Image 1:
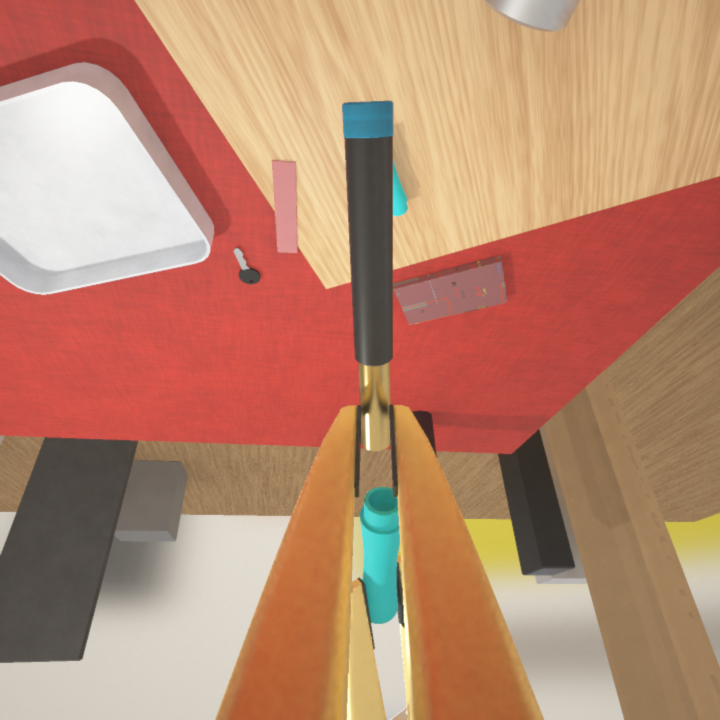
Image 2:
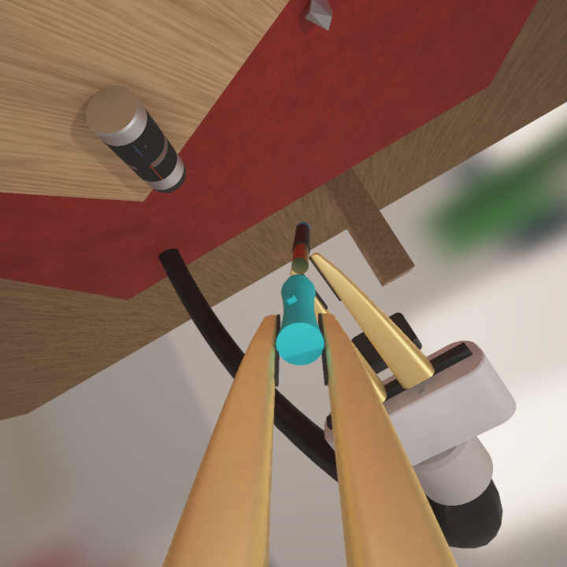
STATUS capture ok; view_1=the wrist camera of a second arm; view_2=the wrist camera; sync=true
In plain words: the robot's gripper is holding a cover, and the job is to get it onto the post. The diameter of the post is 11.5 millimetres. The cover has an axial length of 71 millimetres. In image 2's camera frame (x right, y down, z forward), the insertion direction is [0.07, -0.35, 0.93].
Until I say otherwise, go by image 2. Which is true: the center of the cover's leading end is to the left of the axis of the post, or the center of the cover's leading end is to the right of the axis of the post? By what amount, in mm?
0 mm
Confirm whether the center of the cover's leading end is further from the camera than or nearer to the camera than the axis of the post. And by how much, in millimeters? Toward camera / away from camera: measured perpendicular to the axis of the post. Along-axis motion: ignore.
Further, 4 mm
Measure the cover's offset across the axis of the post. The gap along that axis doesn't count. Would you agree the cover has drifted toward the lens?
No
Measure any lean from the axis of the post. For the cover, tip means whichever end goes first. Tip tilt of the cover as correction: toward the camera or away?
As correction, the tip should be tilted 2° toward the camera.
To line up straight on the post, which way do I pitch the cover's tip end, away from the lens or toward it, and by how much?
Toward the lens, 2°
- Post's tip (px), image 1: (375, 441)
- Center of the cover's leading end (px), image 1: (383, 500)
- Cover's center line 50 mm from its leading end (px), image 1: (379, 577)
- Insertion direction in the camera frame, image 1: [-0.04, -0.87, -0.49]
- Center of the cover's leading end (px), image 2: (298, 286)
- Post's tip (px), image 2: (299, 265)
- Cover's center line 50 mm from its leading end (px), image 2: (299, 323)
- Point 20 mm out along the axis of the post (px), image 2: (299, 275)
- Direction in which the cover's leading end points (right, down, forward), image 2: [0.03, -0.32, 0.95]
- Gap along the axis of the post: 29 mm
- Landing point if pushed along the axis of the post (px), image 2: (299, 271)
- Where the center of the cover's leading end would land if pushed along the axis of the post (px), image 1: (382, 446)
